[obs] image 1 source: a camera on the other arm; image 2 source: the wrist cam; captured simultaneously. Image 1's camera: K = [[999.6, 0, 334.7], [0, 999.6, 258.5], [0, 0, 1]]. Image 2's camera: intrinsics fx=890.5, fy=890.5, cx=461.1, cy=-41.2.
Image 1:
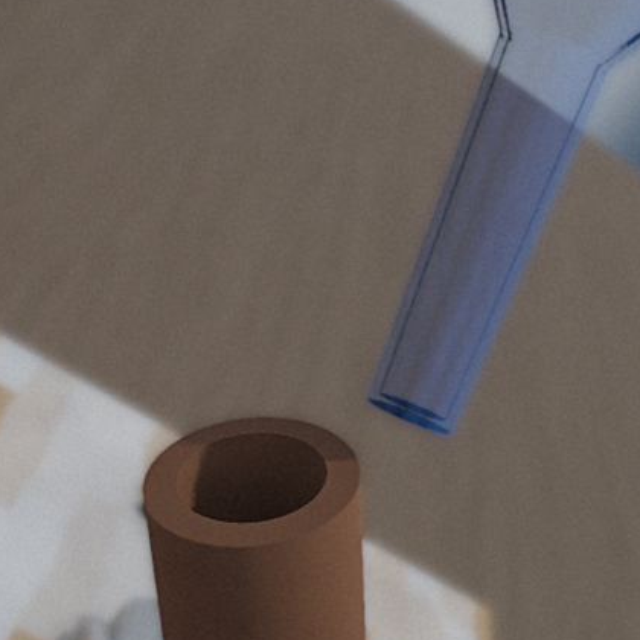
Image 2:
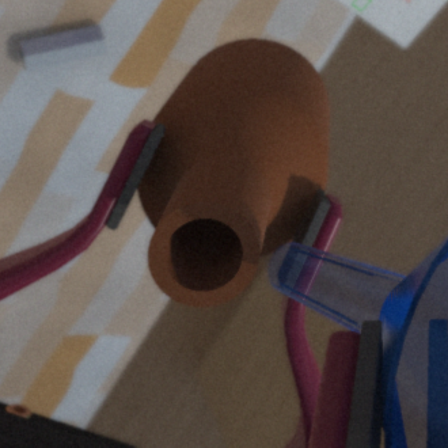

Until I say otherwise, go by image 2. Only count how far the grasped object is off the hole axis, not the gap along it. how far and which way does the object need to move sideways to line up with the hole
13 mm left

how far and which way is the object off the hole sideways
13 mm right

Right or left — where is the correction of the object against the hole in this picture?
Left

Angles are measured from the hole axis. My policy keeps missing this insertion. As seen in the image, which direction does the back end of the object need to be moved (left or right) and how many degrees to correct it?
Left, 28 degrees

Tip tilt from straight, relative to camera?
17° away from the camera.

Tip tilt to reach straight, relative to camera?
17° toward the camera.
